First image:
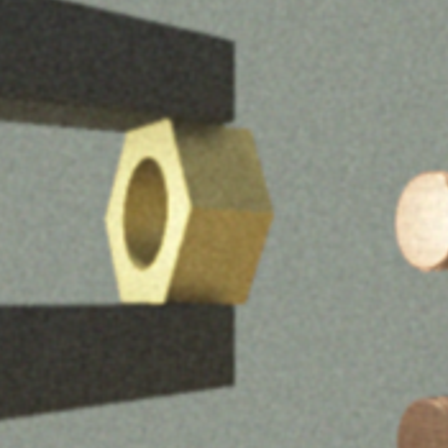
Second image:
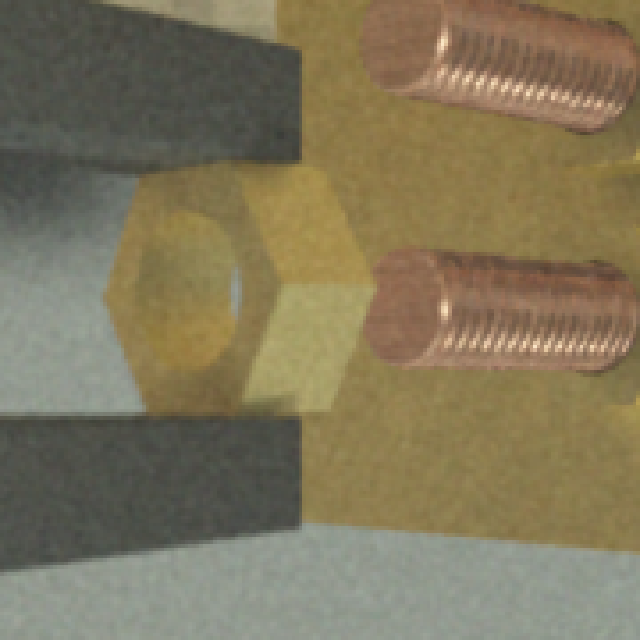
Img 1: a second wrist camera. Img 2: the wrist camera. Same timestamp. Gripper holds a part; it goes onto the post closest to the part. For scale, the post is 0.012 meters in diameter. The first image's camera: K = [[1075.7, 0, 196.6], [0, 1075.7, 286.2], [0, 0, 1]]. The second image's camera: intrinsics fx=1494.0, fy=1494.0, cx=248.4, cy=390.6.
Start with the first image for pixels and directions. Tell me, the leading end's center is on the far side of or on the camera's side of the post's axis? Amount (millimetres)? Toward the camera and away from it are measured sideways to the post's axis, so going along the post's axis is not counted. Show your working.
The first image: leading end at [226, 219], post at [425, 221]
The second image: leading end at [281, 292], post at [400, 307]
Let g be the gap along the axis, d the offset away from the first image's camera, and s the offset downward in the first image
s ≈ 0.6 mm
In the first image it looks 22.2 mm out along the axis: 0.78 g + 0.63 d = 22.2
In the second image it looks 9.8 mm out along the axis: 0.68 g - 0.73 d + 0.01 s = 9.8
Solving: g = 22.4 mm, d = 7.5 mm
So: far side, 7.5 mm
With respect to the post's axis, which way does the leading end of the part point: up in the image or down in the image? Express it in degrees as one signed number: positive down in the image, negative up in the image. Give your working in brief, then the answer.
Leading end at [226, 219]
10 mm back along its center line: [146, 213]
If it were straight, that would be at [146, 217]
The difference has a component of 3.3 px up in the image
At about 9.12 px/mm, that's 3.3 / 9.12 = 0.4 mm
Its tail end leans asin(0.4 / 10) = 2° that way, so its leading end points down in the image
So: +2
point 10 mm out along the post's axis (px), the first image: [355, 218]
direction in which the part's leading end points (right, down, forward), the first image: [0.89, 0.04, 0.45]
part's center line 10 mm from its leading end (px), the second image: [188, 292]
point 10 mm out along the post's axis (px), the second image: [326, 303]
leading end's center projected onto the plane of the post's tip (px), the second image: [460, 303]
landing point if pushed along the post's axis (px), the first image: [386, 224]
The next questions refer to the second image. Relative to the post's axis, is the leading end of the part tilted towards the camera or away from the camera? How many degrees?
0°
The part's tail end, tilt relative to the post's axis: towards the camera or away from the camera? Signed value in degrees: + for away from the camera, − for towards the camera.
0
